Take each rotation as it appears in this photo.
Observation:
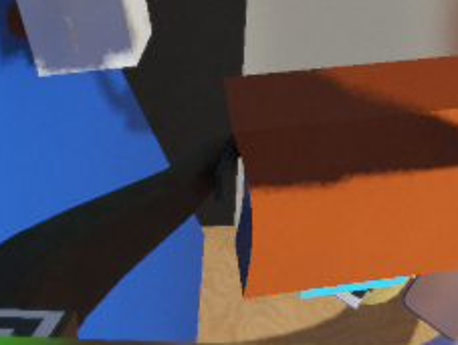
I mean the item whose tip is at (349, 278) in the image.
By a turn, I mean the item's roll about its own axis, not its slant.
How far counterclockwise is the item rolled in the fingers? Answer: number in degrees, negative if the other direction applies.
12
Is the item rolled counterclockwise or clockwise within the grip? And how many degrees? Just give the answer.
counterclockwise, 12 degrees
